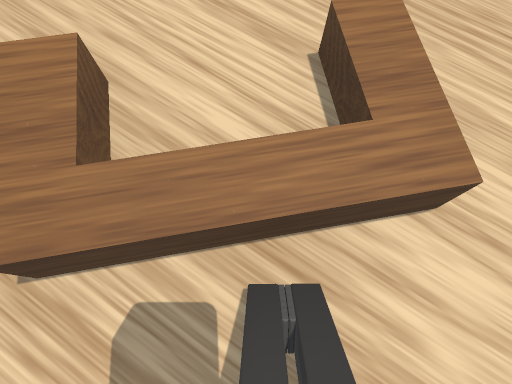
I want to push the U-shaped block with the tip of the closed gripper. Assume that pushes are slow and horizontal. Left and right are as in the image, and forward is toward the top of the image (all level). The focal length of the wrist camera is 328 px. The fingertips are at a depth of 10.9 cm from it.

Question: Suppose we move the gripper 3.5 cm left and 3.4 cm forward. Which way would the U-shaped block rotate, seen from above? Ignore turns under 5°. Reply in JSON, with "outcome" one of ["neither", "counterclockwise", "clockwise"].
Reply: {"outcome": "clockwise"}
